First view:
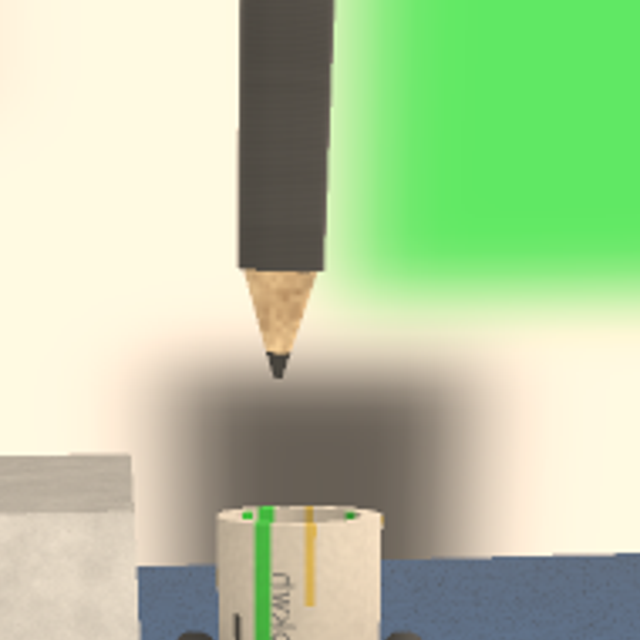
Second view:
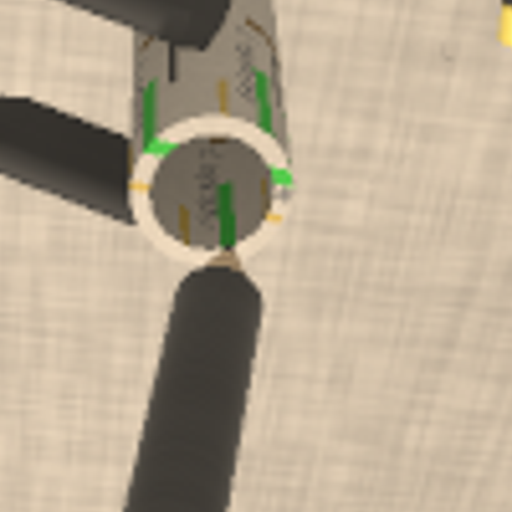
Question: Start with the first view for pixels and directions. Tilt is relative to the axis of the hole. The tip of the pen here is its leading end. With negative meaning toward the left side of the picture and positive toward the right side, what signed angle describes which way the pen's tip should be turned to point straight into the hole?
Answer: +2°

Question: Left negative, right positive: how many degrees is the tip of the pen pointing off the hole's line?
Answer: -2°

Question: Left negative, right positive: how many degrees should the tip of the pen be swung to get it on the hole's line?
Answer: 2°

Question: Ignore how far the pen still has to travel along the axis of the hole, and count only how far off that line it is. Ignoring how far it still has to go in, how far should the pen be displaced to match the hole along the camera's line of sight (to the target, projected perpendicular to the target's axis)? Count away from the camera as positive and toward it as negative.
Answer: -0.8 mm

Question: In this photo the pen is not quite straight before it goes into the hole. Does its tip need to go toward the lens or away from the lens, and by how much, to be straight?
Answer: Toward the lens, 8°

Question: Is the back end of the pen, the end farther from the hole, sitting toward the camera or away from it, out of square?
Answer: Toward the camera

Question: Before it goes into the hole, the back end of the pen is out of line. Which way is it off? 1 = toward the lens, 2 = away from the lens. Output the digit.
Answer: 1

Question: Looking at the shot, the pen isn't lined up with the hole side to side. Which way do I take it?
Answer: Right
